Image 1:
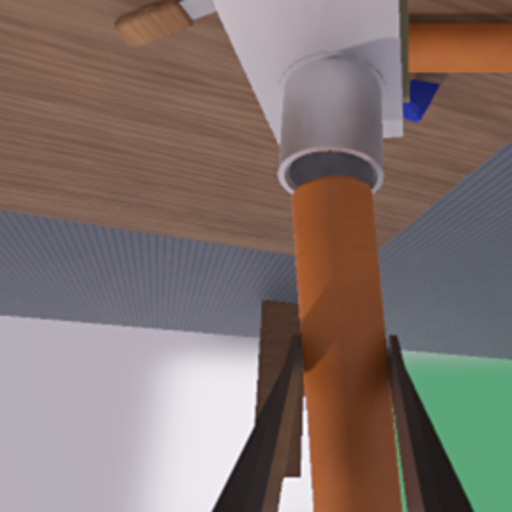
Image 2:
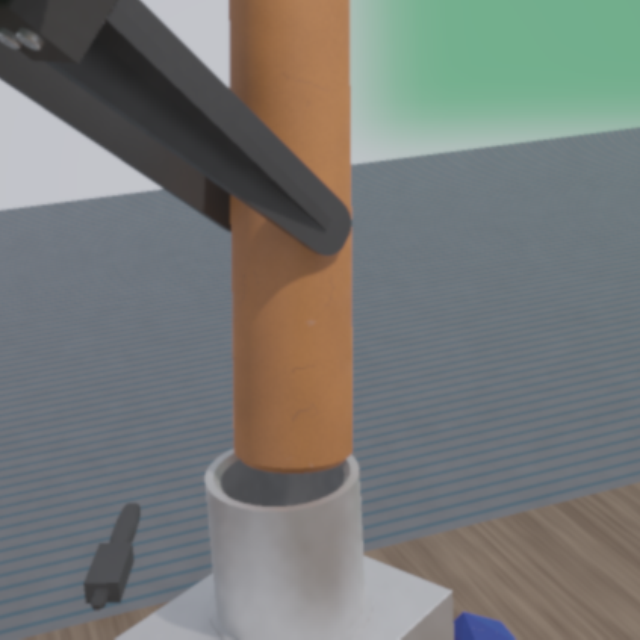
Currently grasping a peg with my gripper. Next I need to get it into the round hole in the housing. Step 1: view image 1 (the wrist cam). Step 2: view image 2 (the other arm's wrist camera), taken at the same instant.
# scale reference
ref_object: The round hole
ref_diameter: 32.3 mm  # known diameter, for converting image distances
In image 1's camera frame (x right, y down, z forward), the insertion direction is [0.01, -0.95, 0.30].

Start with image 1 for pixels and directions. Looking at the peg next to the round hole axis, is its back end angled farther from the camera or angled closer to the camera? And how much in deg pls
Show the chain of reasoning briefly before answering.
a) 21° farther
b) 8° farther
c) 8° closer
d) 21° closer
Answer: If it were straight, the peg would be seen about 60° from end-on
It's seen about 68° from end-on
Its back end leans 68 - 60 = 8° farther from the camera, so its tip points closer to the camera
Final answer: b
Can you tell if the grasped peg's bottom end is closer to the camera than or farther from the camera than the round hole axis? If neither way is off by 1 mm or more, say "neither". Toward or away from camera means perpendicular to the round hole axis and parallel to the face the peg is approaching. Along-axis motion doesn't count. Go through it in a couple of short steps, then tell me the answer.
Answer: Image 1: tip at [331, 190], round hole at [331, 178]
Image 2: tip at [293, 457], round hole at [281, 471]
Let g be the gap along the axis, d the offset away from image 1's camera, and s the offset to the right in image 1
s ≈ 0.3 mm
In image 1 it looks 4.3 mm out along the axis: 0.85 g + 0.53 d = 4.3
In image 2 it looks 3.2 mm across the axis (right is positive): 0.8 d - 0.6 s = 3.2
Solving: g = 2.4 mm, d = 4.2 mm
Final answer: Farther
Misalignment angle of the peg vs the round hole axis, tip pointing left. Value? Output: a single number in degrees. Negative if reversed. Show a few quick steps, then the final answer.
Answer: Tip at [331, 190]
50 mm back along its center line: [342, 318]
If it were straight, that would be at [328, 315]
The difference has a component of 13.6 px right
At about 2.77 px/mm, that's 13.6 / 2.77 = 4.9 mm
Its back end leans asin(4.9 / 50) = 6° that way, so its tip points left
Final answer: 6
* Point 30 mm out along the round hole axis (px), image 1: [329, 252]
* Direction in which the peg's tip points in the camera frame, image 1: [-0.08, -0.98, 0.16]
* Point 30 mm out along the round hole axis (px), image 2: [274, 362]
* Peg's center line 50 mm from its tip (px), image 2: [291, 265]
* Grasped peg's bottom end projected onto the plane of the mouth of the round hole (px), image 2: [293, 465]
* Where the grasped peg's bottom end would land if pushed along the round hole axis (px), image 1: [331, 184]
